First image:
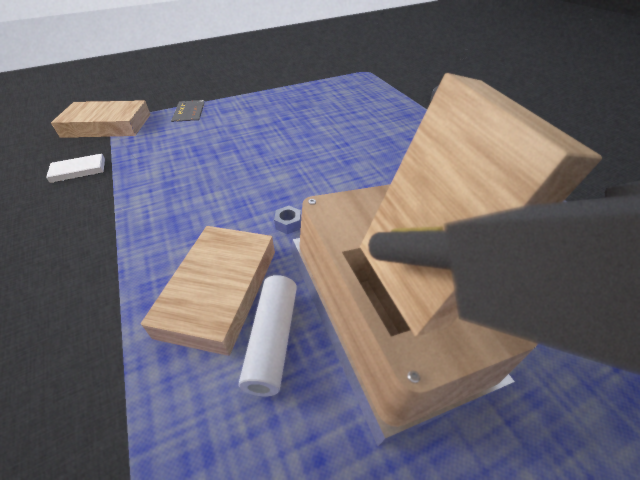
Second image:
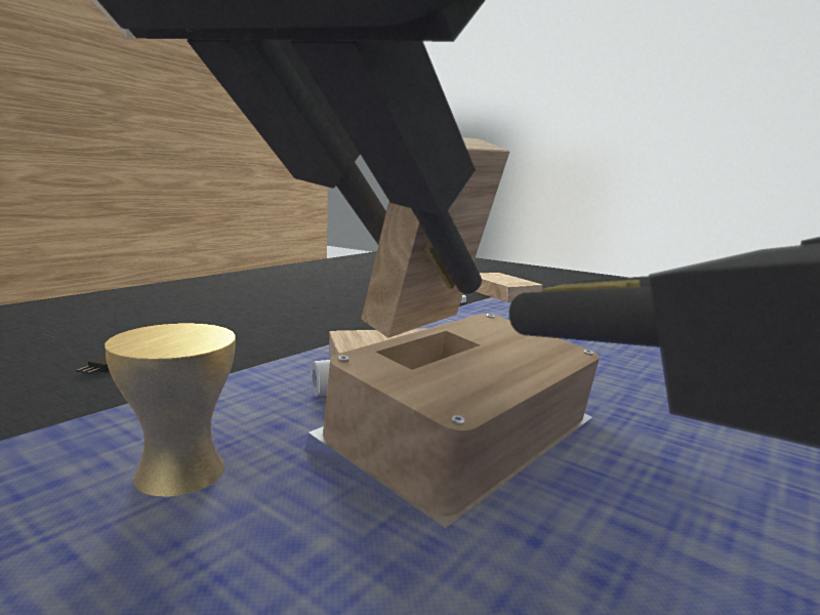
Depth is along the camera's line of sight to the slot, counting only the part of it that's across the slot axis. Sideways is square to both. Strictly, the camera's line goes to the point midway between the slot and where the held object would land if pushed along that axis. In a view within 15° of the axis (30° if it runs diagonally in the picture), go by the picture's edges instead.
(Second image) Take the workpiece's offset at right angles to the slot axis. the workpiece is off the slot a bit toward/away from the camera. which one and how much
toward, 7.4 mm

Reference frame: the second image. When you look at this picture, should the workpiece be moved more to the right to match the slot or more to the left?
right

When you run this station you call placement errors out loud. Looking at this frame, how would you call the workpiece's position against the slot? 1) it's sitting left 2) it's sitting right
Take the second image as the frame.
1

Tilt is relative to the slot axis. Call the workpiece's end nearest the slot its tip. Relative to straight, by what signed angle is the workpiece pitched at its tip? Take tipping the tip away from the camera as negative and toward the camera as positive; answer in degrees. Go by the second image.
-8.3°

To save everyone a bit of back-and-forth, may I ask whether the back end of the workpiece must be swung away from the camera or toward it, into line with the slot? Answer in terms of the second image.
Away

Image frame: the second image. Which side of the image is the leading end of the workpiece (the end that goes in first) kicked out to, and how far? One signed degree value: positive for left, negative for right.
6.8°
